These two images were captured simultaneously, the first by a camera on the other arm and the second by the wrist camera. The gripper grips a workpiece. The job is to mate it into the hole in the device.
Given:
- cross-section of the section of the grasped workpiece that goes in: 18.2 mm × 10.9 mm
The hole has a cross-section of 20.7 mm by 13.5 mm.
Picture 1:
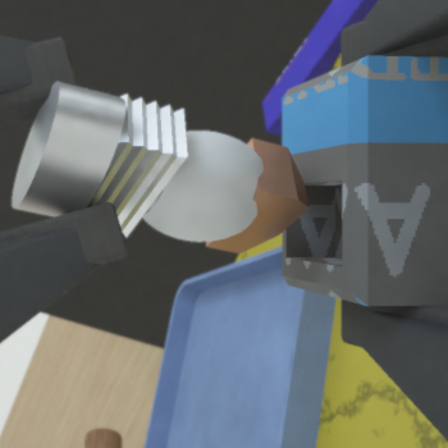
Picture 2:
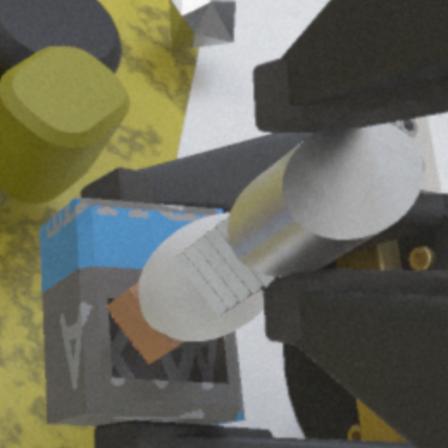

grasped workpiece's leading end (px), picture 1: (291, 209)
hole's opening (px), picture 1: (311, 222)
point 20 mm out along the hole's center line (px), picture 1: (197, 222)
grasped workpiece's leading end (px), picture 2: (143, 324)
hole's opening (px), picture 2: (167, 340)
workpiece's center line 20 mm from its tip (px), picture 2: (217, 272)
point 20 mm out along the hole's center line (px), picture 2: (232, 316)
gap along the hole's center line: 1.4 mm
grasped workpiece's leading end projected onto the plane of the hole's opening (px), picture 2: (139, 325)
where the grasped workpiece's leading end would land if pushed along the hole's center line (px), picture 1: (299, 209)

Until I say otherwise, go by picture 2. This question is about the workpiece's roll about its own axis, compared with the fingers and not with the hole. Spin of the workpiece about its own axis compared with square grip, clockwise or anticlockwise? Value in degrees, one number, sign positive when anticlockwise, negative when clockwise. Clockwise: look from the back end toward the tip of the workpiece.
24

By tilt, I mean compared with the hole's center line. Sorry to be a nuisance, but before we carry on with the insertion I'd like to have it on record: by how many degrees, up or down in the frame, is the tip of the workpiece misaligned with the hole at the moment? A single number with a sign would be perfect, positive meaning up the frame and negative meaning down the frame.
-8°

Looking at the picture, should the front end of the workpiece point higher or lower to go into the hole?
higher

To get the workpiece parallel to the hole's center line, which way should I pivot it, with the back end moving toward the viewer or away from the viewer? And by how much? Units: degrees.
12° toward

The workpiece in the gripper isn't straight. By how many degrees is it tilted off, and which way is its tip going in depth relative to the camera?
12°, tip toward the camera

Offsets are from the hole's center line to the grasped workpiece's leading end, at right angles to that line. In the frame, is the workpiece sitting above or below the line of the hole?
Above

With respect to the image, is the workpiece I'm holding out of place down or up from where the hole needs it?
up

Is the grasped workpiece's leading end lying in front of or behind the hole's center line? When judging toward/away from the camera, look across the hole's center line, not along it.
in front

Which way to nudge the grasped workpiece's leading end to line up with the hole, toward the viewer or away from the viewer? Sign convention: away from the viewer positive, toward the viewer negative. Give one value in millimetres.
3.6

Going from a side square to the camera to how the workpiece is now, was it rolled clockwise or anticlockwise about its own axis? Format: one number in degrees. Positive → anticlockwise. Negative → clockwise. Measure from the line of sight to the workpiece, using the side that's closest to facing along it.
0

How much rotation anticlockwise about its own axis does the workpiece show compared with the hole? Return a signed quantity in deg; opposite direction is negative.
34

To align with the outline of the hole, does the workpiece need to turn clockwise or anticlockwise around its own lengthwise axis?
clockwise

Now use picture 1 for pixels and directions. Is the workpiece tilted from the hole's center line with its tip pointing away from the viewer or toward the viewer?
away

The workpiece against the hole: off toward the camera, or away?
away

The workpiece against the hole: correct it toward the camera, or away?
toward the camera
